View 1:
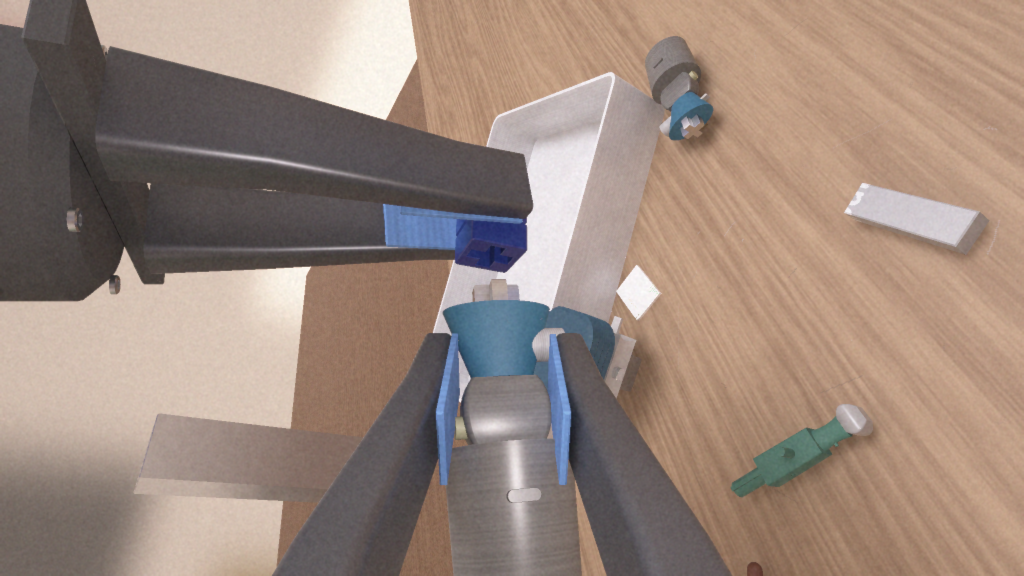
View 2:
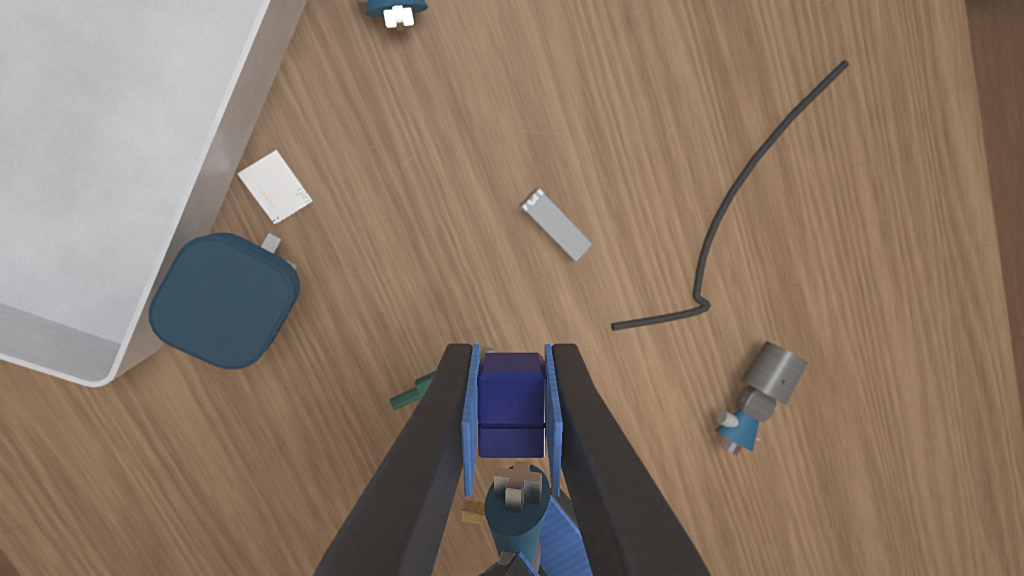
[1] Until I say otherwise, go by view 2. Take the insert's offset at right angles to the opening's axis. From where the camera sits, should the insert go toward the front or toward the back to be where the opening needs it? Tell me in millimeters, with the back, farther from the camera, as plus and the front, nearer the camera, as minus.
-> -1 mm
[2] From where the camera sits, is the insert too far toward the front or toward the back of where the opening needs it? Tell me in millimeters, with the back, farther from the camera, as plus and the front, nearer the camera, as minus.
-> +1 mm
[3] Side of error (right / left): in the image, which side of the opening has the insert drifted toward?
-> Right
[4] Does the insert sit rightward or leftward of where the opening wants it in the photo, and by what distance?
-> Rightward, 2 mm
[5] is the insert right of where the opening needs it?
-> yes
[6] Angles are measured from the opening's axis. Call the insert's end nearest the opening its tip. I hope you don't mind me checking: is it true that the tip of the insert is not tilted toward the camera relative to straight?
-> No
